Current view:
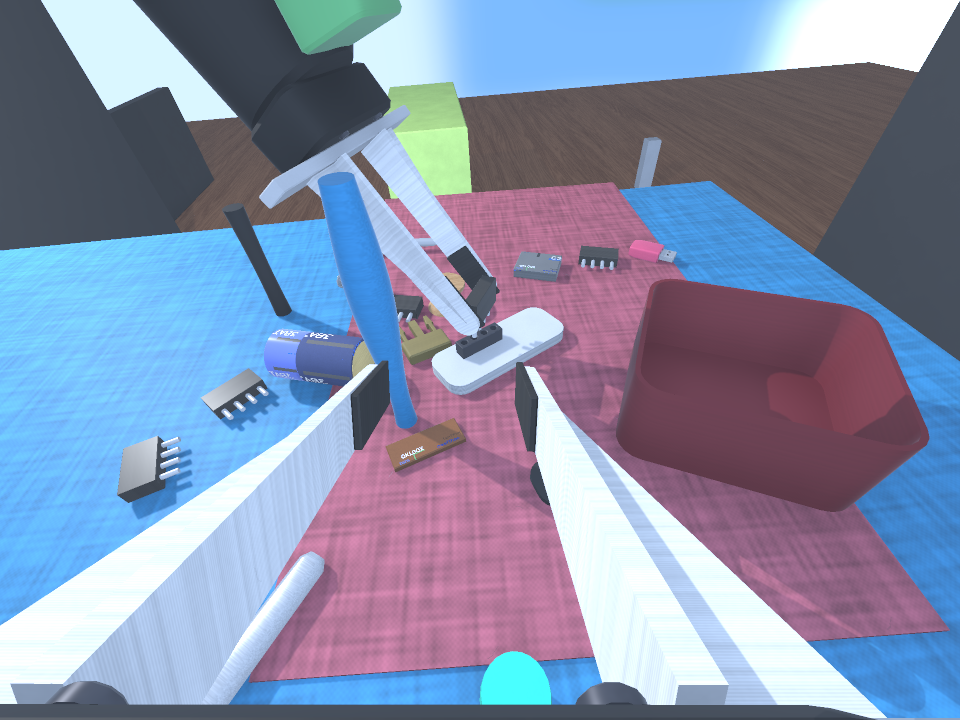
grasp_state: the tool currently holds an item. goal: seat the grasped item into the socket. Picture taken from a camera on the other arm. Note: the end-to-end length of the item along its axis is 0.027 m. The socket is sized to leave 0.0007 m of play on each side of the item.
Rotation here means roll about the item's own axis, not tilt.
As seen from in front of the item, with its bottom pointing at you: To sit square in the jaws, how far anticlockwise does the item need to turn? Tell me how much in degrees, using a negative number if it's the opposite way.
-5

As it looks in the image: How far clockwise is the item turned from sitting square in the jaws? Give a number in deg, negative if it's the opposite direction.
+5

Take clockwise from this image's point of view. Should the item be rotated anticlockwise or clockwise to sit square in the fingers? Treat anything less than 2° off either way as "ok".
anticlockwise
